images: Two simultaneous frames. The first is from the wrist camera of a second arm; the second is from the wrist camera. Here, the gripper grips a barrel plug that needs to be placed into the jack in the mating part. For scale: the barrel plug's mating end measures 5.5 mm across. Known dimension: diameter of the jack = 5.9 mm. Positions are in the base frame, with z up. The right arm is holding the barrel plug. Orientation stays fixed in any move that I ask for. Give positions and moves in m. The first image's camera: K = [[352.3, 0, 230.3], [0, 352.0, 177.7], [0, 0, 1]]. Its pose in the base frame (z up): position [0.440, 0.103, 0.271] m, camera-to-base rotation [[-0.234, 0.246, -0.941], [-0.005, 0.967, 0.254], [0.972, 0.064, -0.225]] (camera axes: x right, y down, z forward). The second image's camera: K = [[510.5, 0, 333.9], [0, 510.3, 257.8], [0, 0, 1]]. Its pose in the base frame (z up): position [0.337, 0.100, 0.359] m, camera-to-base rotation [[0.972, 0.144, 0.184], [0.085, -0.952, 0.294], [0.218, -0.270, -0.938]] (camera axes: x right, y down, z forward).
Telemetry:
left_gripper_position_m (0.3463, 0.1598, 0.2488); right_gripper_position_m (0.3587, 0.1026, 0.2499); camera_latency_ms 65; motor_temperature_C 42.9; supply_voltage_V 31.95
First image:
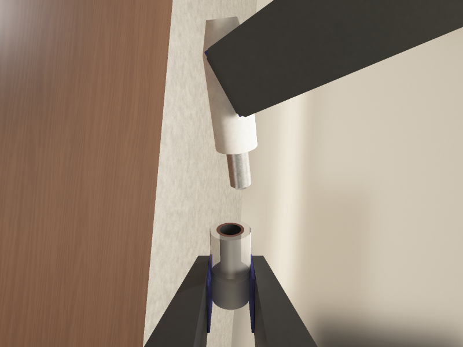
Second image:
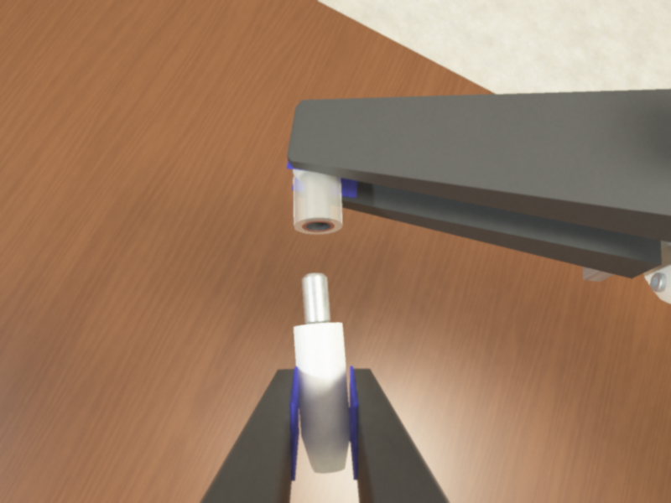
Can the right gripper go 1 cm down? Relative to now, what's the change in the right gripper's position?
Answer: (0.0000, 0.0000, -0.0100)

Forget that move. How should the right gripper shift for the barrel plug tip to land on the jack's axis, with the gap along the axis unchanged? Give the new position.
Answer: (0.3604, 0.1028, 0.2474)
